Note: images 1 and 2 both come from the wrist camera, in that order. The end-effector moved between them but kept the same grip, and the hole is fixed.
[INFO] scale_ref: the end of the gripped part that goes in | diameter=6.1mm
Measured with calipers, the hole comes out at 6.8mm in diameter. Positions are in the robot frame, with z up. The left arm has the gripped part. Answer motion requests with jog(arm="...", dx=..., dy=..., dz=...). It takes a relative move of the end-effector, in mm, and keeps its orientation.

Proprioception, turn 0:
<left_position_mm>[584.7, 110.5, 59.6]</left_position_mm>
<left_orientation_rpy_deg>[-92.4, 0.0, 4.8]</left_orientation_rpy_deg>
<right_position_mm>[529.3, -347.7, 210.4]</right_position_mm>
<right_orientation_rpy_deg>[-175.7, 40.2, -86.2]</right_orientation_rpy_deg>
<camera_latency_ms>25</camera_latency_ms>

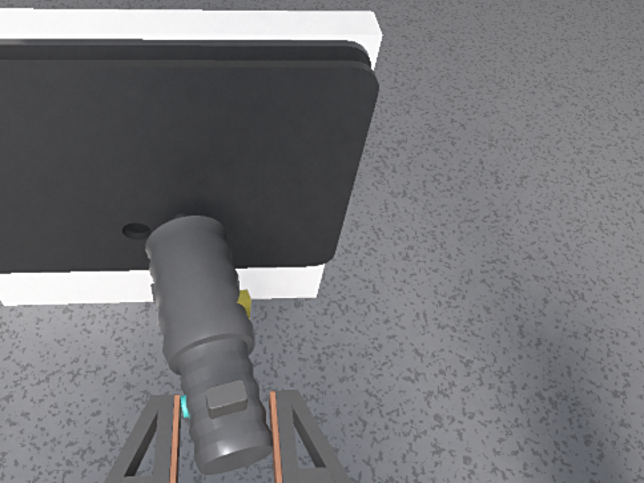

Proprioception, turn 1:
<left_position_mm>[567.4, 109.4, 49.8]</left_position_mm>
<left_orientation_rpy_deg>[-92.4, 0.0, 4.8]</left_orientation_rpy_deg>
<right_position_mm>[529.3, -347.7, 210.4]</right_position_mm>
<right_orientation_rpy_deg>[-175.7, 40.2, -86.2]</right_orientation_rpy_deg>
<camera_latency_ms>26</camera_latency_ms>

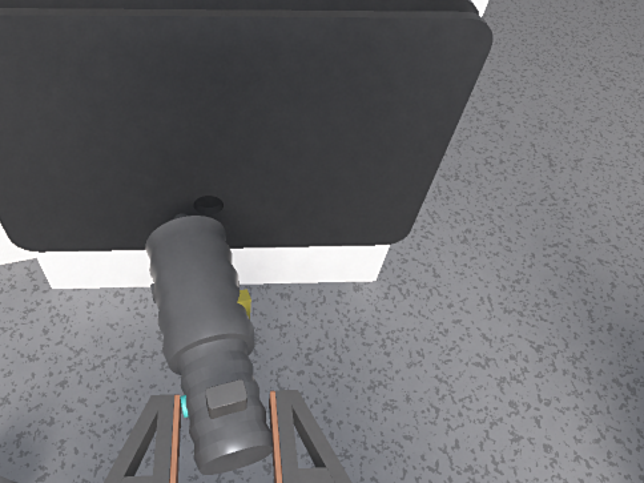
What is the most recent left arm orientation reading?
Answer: [-92.4, 0.0, 4.8]
